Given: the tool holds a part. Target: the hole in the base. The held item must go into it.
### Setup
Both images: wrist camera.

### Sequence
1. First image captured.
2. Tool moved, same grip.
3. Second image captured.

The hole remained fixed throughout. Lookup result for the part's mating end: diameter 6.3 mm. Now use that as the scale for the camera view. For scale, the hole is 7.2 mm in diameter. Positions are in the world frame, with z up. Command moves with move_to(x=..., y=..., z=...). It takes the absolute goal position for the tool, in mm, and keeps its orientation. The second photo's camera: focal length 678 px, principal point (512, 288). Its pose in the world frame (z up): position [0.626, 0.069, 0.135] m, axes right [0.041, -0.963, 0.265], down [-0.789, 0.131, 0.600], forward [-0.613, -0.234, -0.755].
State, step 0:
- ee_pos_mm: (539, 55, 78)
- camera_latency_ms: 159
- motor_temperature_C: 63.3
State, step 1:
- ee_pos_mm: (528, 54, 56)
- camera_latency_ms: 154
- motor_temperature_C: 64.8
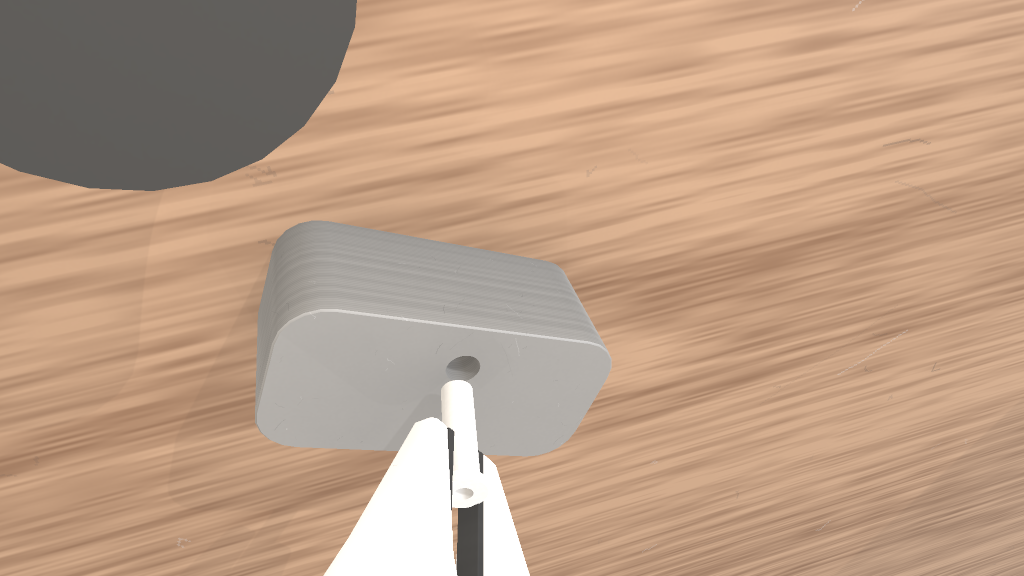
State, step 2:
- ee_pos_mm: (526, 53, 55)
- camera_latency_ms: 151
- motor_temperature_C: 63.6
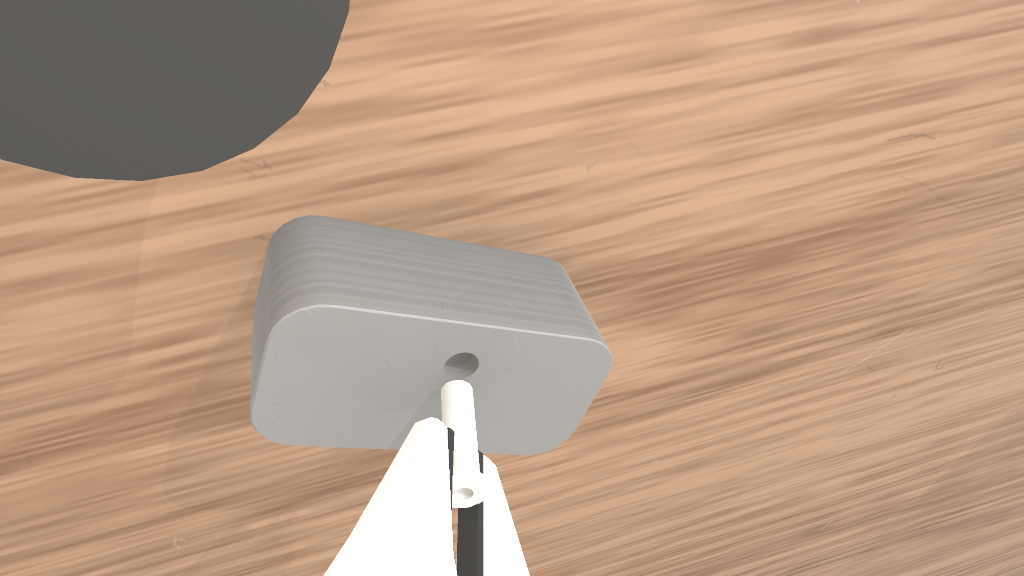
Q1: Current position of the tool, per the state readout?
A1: (526, 53, 55)
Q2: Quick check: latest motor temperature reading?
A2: 63.6 C
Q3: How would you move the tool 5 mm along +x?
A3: move_to(x=531, y=53, z=55)
